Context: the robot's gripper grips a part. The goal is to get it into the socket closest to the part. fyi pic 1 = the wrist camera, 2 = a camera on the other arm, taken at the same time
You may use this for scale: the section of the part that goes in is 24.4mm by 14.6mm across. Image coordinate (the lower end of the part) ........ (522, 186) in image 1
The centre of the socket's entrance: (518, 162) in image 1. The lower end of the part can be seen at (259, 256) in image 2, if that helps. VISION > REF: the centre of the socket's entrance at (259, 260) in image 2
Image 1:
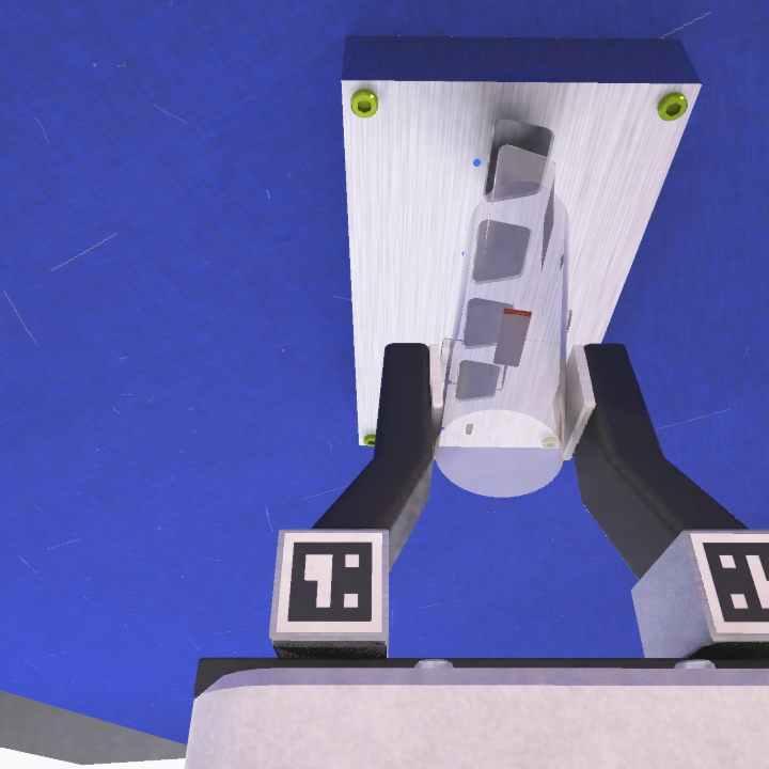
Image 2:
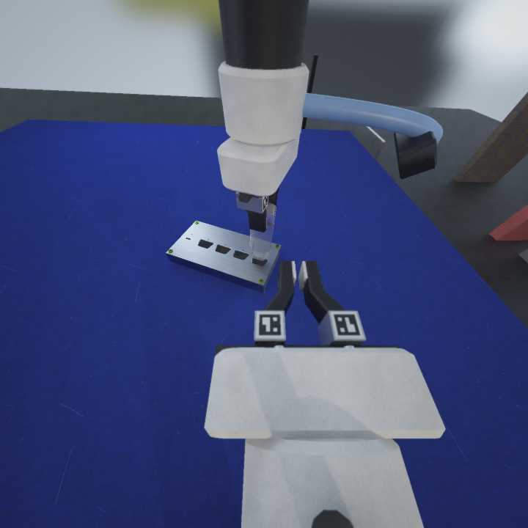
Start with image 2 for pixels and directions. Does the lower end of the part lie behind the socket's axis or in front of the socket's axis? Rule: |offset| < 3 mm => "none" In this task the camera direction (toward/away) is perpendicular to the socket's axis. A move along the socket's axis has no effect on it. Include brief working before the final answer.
Image 2: tip at (259, 256), socket at (259, 260)
Image 1: tip at (522, 186), socket at (518, 162)
Let g be the gap along the axis, d the offset away from image 2's camera, and s the offset to the right in image 2
s ≈ -0.1 mm
In image 2 it looks 6.3 mm out along the axis: 0.64 g + 0.77 d = 6.3
In image 1 it looks 0.0 mm across the axis (right is positive): -1.0 d - 0.06 s = 0.0
Solving: g = 9.8 mm, d = 0.0 mm
Answer: none
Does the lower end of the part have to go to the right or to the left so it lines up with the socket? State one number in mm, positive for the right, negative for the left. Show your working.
Tip at (259, 256), socket at (259, 260)
Gap along the axis ≈ 9.9 mm
Pushed straight in, it lands at (259, 260)
Its miss has a component of 0.0 px to the left
Scale that way ≈ 0.63 px/mm
Offset = 0.0 / 0.63 = 0.0 mm
Answer: 0.0
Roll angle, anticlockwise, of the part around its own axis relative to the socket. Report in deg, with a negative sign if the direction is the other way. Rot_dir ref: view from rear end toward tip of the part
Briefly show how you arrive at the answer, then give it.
Across its tip, its midline runs from (252, 254) to (266, 258)
Matched to the socket, that would run from (252, 254) to (266, 258)
So it's rolled about 0°
Answer: 0
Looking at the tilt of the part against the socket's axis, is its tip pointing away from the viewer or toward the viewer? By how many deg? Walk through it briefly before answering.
Tip at (259, 256)
30 mm back along its center line: (260, 240)
If it were straight, that would be at (259, 242)
The difference has a component of 2.3 px away from the viewer
At about 0.5 px/mm, that's 2.3 / 0.5 = 4.6 mm
Its rear end leans asin(4.6 / 30) = 9° that way, so its tip points toward the viewer
Answer: Toward, 9°
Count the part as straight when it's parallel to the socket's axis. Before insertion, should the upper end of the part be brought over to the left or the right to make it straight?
left
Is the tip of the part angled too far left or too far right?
Too far left
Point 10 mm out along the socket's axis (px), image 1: (522, 186)
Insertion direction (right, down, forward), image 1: [0.01, -0.80, 0.60]
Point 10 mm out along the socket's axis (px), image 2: (259, 256)
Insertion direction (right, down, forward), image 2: [-0.05, 0.59, 0.81]
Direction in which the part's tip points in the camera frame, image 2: [-0.10, 0.70, 0.70]
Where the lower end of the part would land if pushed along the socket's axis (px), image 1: (518, 163)
